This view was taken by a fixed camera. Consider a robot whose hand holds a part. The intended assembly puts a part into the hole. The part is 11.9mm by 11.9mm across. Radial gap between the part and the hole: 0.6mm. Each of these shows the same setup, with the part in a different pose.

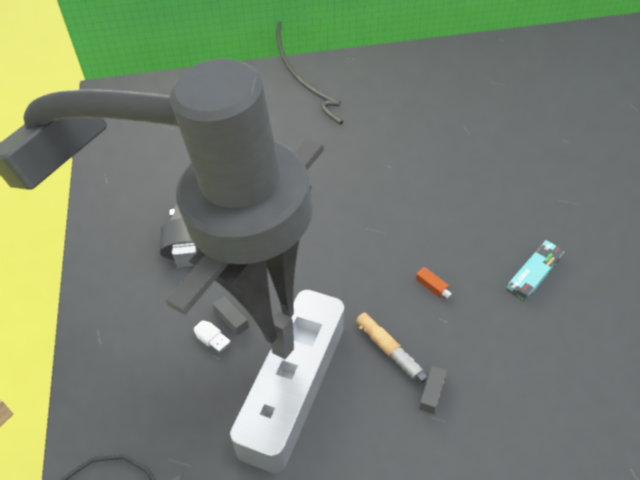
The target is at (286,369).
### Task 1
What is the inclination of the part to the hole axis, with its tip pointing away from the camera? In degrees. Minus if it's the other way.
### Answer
-9
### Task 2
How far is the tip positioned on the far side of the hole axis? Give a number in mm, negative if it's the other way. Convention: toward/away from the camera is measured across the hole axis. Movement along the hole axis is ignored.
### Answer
4.1
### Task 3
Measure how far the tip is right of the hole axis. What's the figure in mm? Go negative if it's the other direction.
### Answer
-0.9
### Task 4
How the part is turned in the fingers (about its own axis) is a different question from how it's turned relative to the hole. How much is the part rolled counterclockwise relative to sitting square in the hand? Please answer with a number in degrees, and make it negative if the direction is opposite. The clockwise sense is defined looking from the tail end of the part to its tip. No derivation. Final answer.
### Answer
1
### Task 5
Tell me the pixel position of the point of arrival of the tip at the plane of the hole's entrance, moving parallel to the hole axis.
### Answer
(284,364)

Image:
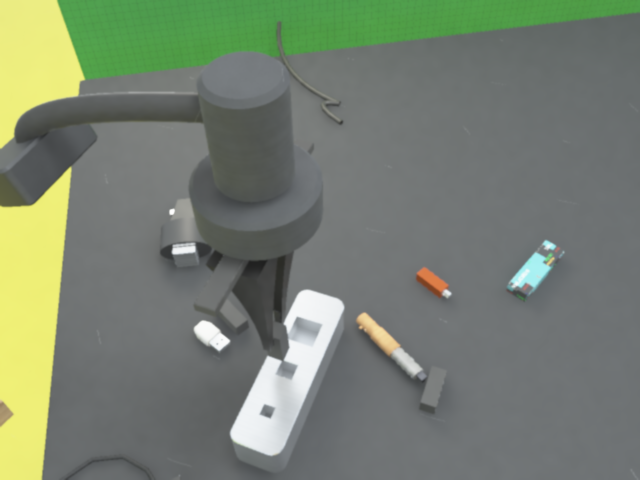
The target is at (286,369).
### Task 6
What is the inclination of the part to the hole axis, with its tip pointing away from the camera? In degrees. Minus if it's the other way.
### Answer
3
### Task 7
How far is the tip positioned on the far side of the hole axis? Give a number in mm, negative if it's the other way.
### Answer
3.4
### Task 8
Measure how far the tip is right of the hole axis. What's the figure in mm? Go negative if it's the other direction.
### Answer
-3.9
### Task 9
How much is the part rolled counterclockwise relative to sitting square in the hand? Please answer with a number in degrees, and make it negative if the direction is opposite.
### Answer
0
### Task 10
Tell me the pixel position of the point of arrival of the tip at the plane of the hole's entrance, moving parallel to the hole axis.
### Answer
(281,366)

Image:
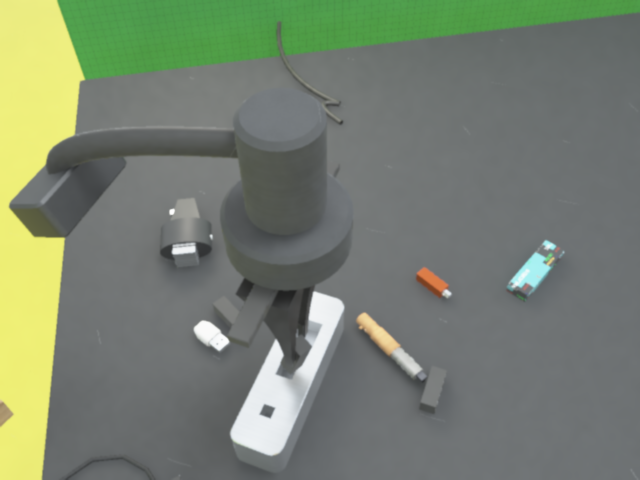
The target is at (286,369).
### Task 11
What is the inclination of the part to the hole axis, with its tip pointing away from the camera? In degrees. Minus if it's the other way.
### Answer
7
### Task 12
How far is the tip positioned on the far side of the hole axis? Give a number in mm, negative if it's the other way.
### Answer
-1.8
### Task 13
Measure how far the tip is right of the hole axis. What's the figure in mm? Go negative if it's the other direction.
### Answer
3.6
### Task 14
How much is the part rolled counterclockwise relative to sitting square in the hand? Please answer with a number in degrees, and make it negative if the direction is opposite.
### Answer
-26
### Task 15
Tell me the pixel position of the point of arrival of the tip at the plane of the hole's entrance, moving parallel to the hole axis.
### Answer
(291,371)

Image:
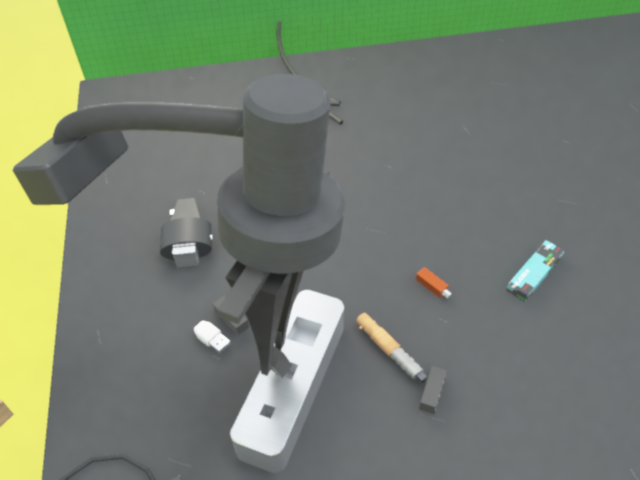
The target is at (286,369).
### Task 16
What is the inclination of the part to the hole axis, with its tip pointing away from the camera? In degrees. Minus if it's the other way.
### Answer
13
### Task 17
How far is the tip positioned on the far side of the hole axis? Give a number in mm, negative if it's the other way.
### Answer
-0.2
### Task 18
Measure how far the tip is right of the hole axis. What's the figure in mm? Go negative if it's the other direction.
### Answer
-3.8
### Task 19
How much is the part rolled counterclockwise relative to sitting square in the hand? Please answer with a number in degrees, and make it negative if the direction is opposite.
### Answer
-17
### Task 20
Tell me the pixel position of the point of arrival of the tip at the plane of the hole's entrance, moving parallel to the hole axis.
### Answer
(281,370)

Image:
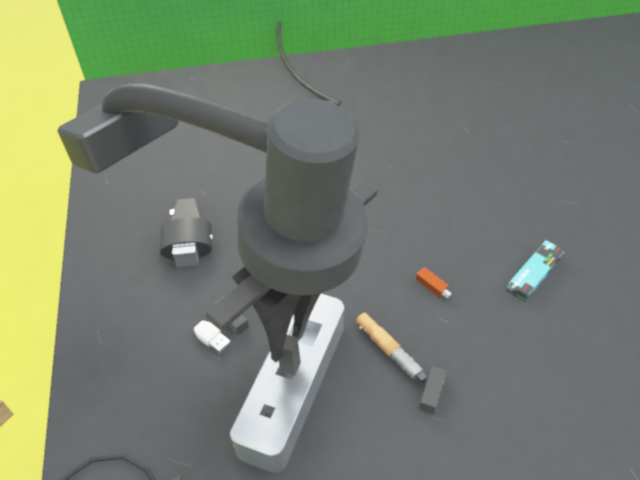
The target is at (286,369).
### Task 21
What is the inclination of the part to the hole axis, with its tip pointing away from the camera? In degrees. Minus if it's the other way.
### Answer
-3
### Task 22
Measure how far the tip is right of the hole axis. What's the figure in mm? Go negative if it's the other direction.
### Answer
3.1
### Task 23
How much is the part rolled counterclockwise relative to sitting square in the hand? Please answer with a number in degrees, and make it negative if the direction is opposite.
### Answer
20
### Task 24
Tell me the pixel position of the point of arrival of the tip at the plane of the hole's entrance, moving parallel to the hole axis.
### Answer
(291,369)

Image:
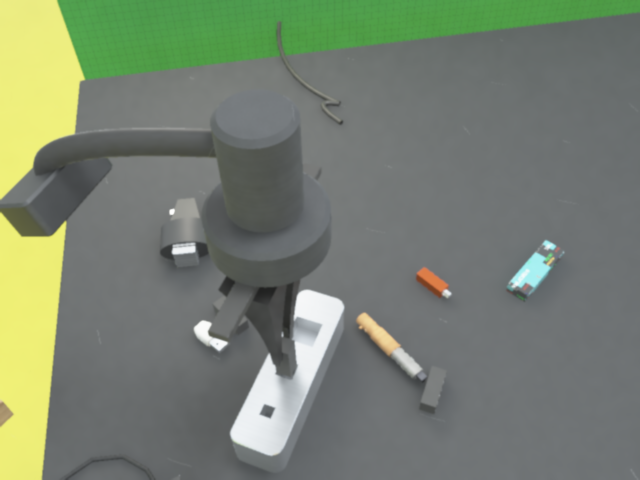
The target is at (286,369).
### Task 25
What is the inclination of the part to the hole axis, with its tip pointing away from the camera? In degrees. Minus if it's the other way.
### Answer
0
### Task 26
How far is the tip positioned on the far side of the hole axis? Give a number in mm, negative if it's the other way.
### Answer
0.0
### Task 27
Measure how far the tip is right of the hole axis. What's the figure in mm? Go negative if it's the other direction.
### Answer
0.0
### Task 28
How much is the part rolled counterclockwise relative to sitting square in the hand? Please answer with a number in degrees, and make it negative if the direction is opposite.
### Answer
0
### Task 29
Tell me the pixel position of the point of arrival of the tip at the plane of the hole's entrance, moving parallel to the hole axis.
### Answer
(286,369)

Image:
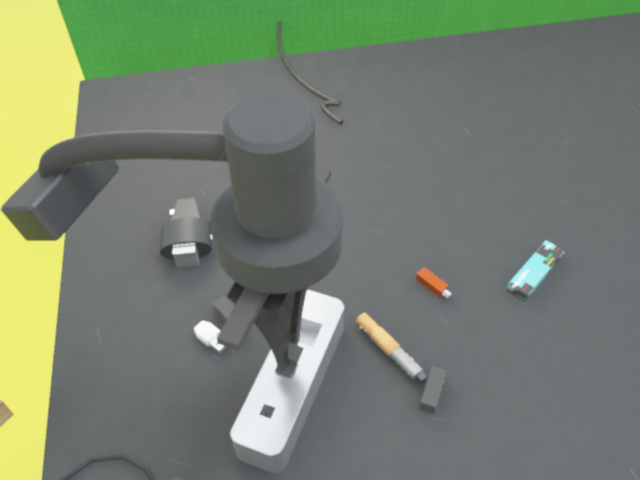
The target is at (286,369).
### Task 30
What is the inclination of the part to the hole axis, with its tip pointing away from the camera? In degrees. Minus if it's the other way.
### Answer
11
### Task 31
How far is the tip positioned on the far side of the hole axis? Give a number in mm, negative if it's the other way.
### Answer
-2.0
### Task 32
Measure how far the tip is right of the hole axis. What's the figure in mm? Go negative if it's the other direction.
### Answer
-1.2
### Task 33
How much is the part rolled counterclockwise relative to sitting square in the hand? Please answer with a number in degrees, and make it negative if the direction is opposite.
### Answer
2
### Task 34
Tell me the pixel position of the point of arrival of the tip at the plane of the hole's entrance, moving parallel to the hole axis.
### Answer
(285,372)

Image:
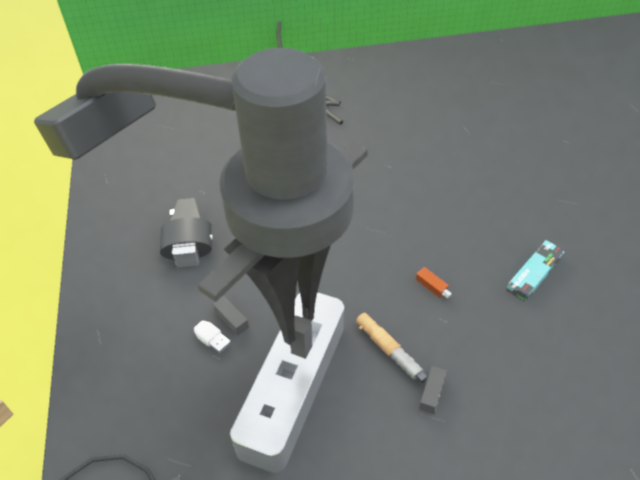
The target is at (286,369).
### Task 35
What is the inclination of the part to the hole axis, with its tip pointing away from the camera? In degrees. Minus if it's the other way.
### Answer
-1
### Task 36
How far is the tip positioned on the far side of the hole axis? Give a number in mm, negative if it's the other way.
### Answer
2.0
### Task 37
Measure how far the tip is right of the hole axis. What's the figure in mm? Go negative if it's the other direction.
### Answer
12.3
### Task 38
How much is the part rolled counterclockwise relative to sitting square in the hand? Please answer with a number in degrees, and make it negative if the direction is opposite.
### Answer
13
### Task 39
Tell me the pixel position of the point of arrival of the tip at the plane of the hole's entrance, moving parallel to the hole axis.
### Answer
(303,365)
